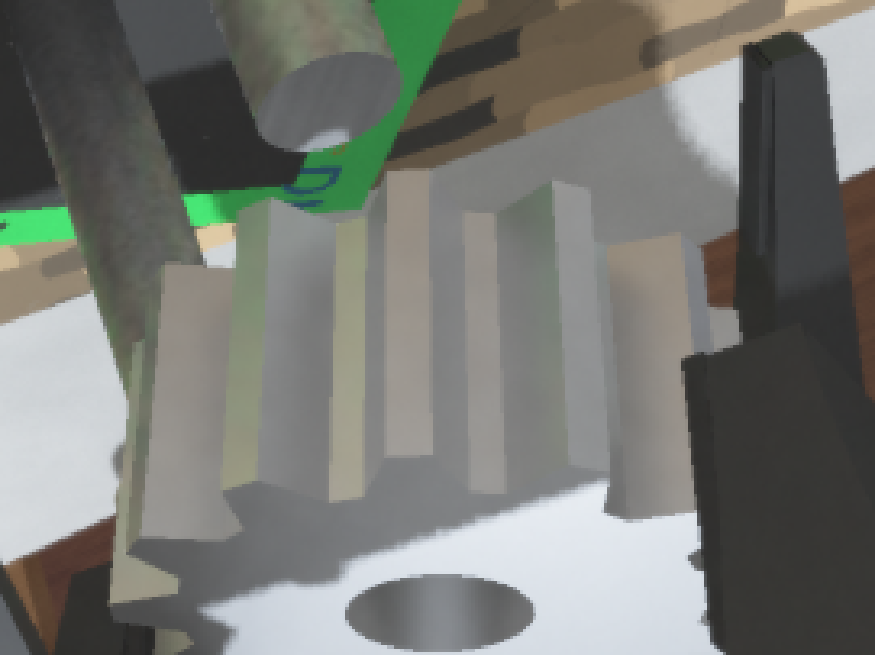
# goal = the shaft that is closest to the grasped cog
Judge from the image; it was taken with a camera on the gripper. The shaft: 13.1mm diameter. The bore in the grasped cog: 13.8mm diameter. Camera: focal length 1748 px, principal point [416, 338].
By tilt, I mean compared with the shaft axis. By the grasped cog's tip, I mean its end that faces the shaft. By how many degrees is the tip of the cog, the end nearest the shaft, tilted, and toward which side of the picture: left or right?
18.0° to the right

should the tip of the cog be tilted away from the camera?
no

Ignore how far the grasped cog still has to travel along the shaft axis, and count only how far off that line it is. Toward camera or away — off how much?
1.0 mm away from the camera.
